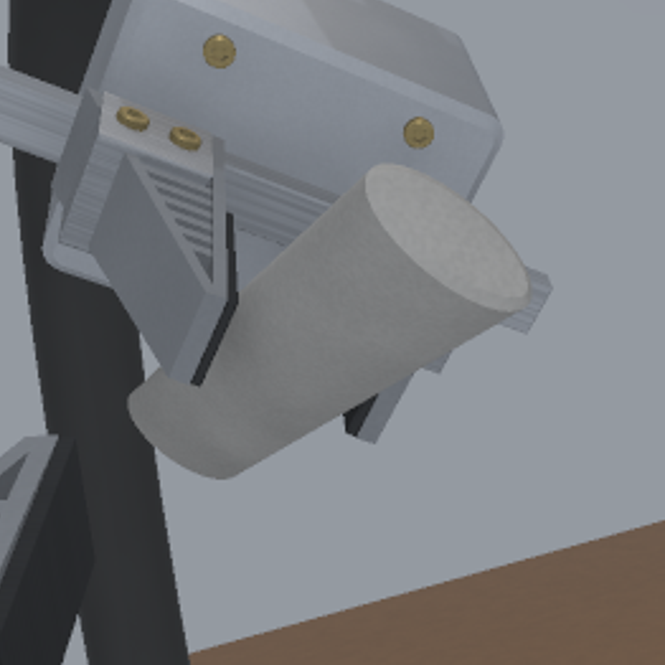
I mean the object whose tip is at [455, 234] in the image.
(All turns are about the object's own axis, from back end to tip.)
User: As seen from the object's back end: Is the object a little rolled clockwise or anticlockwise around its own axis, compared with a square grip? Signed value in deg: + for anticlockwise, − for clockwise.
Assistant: 20
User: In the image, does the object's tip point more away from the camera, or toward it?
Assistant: Toward
